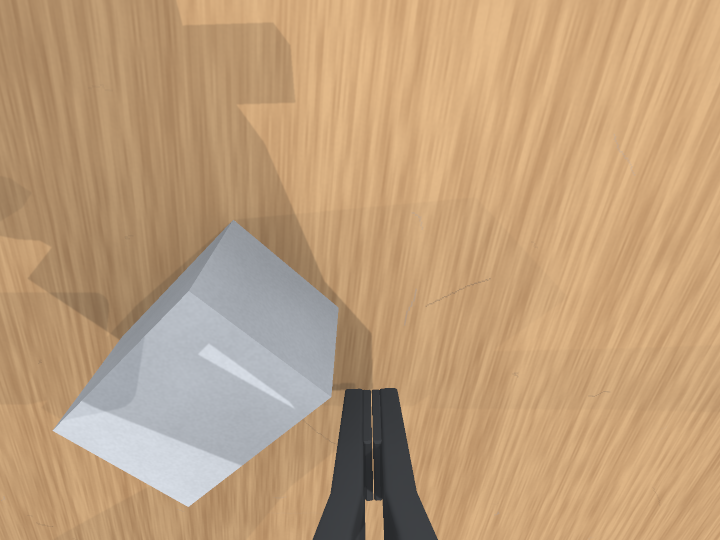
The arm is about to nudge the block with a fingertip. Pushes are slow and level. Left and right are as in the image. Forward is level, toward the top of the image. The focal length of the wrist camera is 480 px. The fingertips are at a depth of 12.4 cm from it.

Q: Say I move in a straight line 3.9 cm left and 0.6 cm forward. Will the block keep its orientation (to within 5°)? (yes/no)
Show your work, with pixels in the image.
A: The push goes from (371, 417) to (216, 399).
In the image, it goes mostly left.
The center of mass is at (210, 362). Projected to the push's height, it's at (214, 355).
The push's line passes below the center of mass.
Pushing left, below the center of mass, turns it clockwise.
Answer: no
